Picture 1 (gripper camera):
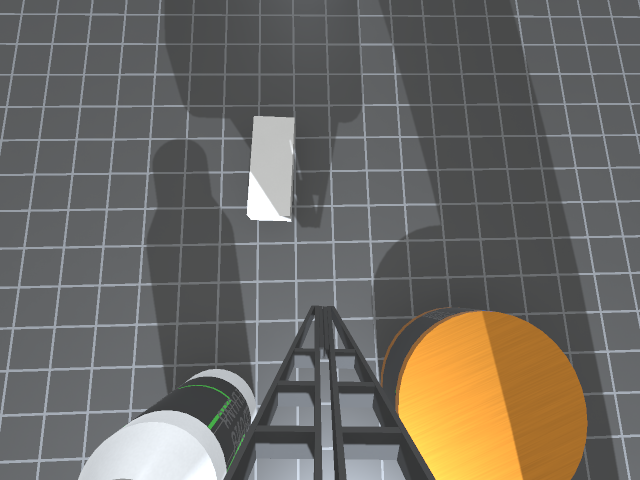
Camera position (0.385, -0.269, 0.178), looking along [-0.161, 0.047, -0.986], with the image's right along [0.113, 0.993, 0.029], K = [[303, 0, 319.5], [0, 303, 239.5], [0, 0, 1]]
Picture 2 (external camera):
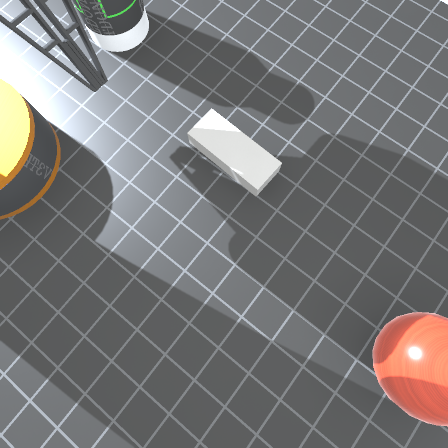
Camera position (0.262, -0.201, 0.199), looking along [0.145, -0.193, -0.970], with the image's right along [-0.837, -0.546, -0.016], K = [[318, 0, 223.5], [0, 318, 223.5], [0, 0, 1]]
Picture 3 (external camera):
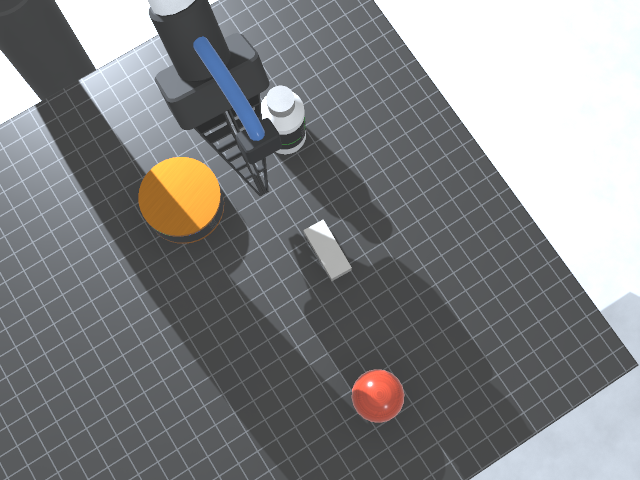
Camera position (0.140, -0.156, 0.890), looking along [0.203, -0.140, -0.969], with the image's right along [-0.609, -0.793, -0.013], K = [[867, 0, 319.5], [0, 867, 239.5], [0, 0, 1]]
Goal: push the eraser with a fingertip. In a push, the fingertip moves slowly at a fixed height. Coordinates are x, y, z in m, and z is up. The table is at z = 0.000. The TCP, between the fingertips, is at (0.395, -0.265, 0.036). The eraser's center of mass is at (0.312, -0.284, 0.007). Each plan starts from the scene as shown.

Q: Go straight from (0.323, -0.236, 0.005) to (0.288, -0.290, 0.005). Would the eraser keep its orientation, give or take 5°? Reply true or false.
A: false

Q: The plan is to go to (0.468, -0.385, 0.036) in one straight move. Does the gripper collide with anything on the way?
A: Yes.

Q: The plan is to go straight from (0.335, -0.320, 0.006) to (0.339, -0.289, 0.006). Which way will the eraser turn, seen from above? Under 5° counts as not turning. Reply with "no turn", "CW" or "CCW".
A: CCW

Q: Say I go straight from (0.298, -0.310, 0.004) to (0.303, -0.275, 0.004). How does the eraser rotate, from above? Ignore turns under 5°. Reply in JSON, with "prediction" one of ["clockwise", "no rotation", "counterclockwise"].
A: {"prediction": "clockwise"}

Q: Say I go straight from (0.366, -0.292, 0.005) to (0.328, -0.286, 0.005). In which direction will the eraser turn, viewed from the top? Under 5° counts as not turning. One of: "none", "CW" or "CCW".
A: none

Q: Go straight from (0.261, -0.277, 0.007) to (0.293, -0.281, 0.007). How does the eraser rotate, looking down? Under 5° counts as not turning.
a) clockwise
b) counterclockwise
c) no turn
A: c

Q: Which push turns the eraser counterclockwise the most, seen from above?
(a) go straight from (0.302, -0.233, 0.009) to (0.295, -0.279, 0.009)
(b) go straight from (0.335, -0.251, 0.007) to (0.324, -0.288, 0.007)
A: (a)

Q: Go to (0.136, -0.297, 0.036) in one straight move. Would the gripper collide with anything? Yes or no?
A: No

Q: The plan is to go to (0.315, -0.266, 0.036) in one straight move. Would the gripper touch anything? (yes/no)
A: no

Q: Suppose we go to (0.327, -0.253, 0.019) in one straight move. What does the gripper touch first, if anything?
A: Nothing

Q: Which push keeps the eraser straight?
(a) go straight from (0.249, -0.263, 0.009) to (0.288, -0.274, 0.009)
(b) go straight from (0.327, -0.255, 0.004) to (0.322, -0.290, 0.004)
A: (a)
